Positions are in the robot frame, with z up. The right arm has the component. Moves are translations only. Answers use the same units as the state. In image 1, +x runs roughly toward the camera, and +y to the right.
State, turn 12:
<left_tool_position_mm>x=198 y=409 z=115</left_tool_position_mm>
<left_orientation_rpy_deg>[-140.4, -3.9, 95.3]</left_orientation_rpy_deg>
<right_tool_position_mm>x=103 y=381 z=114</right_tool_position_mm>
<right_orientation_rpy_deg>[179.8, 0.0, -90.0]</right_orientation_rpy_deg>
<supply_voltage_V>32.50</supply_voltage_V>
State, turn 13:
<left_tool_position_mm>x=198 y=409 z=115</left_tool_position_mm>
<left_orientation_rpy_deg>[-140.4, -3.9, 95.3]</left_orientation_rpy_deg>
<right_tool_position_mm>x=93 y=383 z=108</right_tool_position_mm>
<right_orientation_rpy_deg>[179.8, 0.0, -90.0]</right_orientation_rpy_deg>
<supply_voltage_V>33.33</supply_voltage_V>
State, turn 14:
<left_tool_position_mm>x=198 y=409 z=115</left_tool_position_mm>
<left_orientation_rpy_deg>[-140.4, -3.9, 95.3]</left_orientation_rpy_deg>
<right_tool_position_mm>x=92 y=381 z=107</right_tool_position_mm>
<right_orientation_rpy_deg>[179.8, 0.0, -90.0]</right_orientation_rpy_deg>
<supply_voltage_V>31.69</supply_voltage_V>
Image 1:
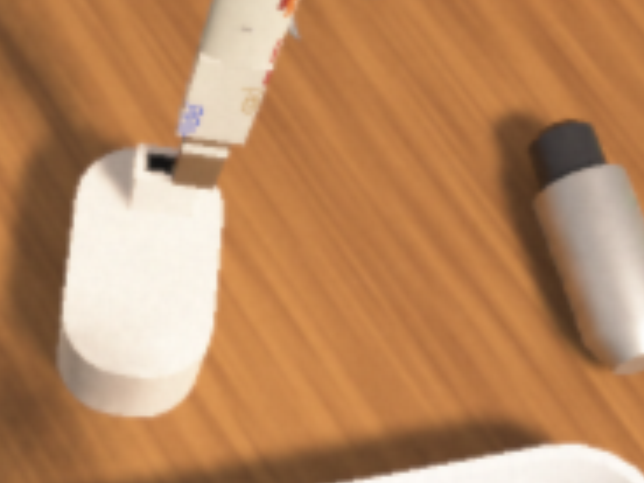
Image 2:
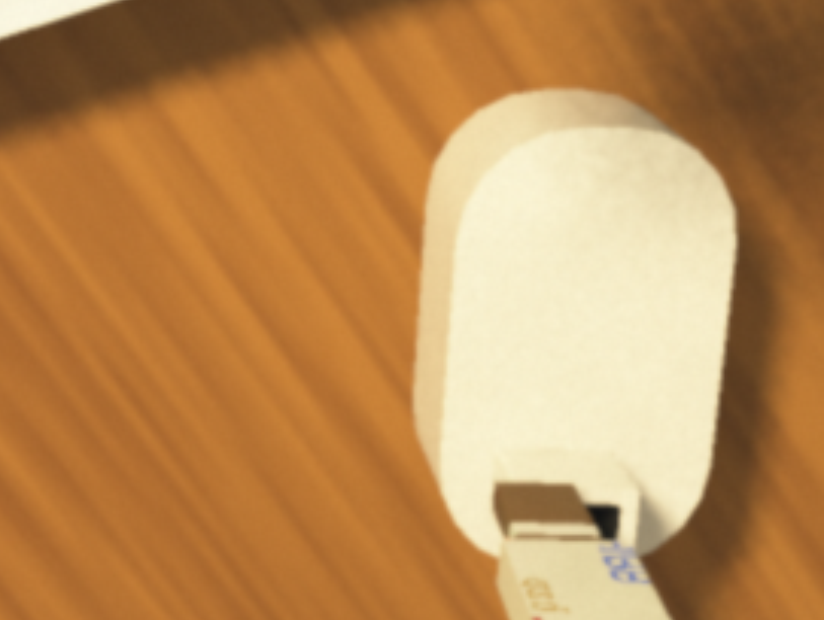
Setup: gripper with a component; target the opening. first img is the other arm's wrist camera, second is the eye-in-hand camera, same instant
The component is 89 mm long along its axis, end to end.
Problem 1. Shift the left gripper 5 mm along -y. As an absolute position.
x=198 y=404 z=115
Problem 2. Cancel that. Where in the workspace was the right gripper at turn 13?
x=93 y=383 z=108
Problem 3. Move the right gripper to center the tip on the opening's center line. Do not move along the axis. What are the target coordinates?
x=89 y=376 z=107
